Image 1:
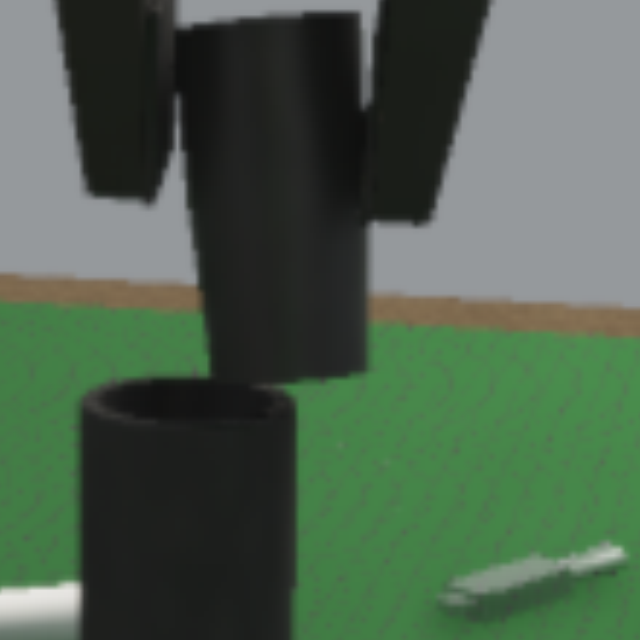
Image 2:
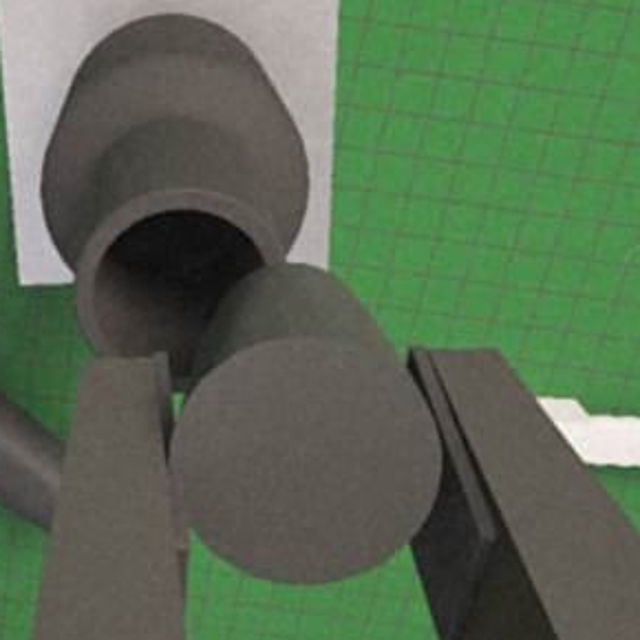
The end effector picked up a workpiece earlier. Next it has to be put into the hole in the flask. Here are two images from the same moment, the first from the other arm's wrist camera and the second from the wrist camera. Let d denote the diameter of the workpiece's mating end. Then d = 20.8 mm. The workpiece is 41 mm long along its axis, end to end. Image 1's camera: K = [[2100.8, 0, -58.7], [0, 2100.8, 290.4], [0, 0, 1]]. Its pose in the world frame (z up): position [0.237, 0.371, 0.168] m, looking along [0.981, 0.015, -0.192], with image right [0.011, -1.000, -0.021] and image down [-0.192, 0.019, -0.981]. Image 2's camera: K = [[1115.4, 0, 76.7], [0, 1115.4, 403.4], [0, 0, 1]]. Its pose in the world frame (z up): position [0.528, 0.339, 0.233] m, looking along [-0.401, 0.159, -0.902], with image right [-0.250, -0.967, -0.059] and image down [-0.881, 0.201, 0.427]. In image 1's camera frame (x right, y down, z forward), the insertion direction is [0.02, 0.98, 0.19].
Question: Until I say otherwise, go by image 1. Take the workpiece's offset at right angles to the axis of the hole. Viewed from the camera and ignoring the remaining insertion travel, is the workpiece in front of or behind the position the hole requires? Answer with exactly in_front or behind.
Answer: in_front

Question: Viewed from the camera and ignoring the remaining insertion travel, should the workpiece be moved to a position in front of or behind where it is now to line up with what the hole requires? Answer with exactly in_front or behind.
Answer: behind

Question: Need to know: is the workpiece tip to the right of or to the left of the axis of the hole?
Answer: right

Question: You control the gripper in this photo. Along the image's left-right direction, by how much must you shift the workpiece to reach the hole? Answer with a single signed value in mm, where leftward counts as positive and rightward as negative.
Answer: +12.0 mm

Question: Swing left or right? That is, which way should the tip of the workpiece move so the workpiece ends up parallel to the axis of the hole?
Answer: left

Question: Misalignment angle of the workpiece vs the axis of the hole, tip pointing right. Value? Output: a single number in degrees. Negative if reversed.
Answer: 4

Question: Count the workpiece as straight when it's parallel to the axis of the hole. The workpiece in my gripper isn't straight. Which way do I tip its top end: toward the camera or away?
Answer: Toward the camera.
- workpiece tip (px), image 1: (289, 375)
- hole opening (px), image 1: (186, 399)
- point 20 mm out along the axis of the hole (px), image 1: (186, 234)
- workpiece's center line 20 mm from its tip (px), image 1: (277, 203)
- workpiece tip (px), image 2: (289, 338)
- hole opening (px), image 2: (181, 296)
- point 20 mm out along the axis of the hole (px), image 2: (186, 362)
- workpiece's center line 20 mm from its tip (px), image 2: (294, 389)
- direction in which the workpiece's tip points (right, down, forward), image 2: [0.15, -0.31, 0.94]
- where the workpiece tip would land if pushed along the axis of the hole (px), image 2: (285, 325)
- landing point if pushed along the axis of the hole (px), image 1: (289, 410)
